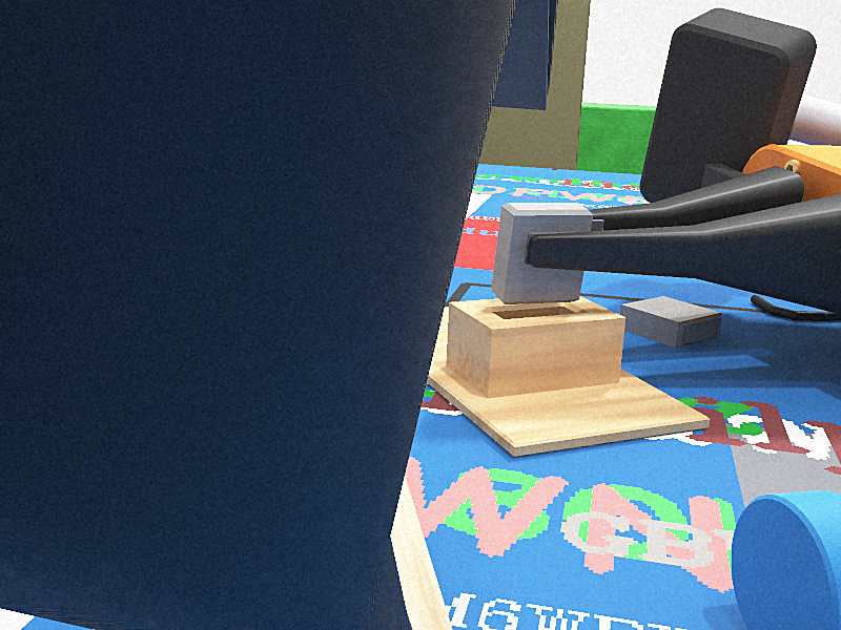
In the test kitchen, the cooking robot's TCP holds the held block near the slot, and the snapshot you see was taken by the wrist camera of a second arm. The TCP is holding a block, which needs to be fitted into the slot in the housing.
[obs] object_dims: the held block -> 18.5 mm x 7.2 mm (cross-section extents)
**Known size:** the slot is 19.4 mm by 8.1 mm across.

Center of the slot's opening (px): [536, 309]
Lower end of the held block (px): [534, 298]
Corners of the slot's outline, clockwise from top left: [489, 308], [564, 302], [582, 311], [506, 317]
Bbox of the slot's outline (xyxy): [489, 302, 582, 317]
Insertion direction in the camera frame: [-0.04, 0.96, 0.28]
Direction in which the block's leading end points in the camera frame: [-0.08, 0.92, 0.39]
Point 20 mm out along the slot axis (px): [542, 221]
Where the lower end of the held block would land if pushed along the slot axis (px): [533, 308]
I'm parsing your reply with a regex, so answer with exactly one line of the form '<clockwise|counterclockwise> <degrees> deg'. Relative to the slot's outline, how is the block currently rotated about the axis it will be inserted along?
clockwise 5 deg
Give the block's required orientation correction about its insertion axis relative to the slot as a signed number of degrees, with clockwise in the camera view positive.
-5°
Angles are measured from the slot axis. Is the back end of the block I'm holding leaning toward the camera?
Yes.
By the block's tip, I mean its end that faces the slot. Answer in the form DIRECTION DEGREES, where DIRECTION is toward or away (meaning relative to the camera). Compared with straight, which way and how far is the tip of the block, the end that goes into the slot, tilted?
away 6
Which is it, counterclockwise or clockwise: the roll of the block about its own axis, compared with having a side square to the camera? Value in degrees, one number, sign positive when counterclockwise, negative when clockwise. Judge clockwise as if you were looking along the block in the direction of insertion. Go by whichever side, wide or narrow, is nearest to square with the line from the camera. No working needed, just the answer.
27
